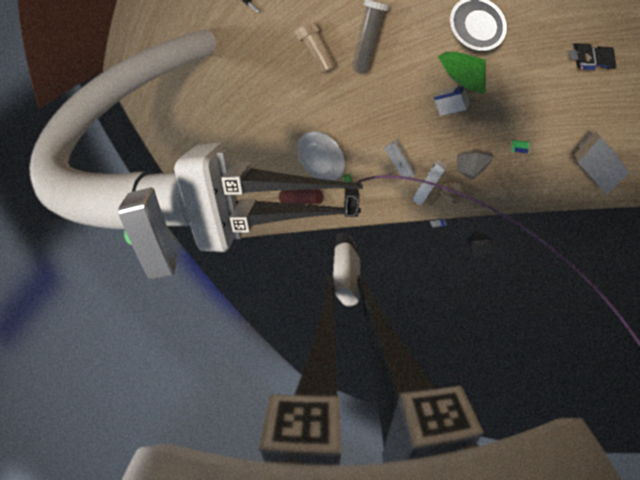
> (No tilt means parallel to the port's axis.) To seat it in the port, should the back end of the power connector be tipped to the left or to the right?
right
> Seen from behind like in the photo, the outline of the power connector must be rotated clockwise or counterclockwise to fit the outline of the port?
clockwise
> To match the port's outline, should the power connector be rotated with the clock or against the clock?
with
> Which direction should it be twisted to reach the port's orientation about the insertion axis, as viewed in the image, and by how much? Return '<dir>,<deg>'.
clockwise,30
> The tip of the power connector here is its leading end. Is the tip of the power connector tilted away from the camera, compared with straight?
No
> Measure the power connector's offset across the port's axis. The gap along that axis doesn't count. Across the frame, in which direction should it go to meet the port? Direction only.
right
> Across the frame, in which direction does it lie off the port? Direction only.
left
